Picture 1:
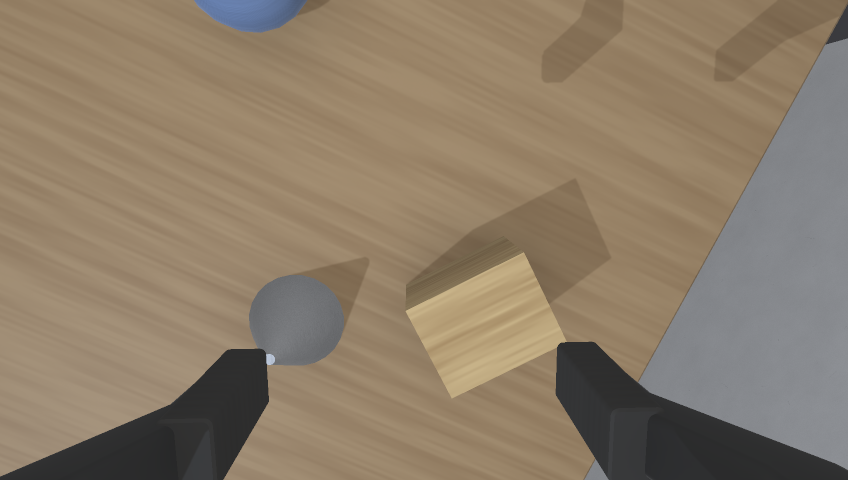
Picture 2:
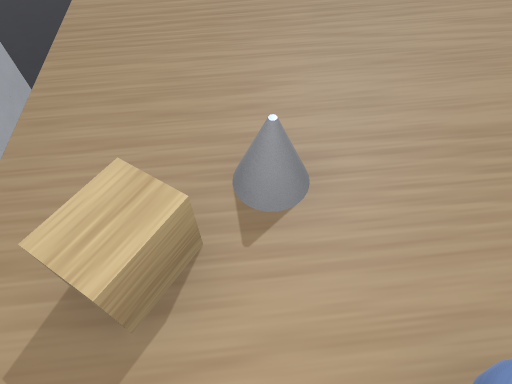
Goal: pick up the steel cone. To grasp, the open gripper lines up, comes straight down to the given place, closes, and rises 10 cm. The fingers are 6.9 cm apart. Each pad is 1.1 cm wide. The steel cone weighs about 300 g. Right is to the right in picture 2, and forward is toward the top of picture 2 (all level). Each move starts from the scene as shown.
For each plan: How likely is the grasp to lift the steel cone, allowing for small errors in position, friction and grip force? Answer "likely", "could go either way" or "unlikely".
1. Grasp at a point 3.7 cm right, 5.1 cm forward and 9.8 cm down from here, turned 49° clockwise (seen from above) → could go either way
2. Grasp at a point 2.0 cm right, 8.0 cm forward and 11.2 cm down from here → unlikely
